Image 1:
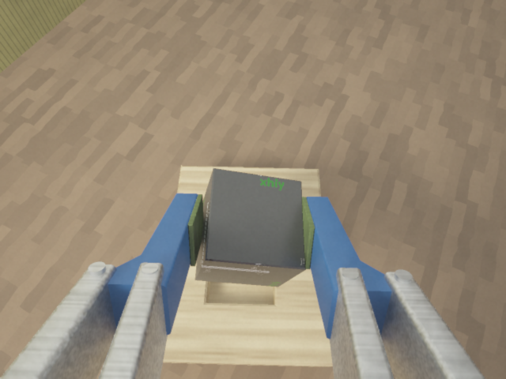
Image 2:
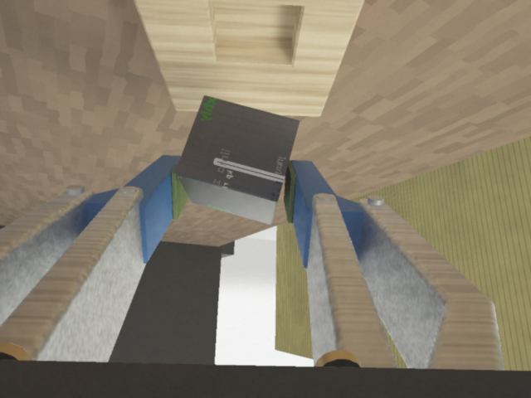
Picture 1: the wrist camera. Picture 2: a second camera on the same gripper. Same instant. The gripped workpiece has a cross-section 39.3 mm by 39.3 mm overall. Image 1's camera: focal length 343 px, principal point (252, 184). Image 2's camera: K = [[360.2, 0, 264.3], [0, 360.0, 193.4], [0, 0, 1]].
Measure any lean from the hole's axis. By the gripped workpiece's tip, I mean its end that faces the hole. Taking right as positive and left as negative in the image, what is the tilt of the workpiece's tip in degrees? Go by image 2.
14°

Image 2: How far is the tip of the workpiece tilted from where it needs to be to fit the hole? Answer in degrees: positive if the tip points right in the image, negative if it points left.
+14°
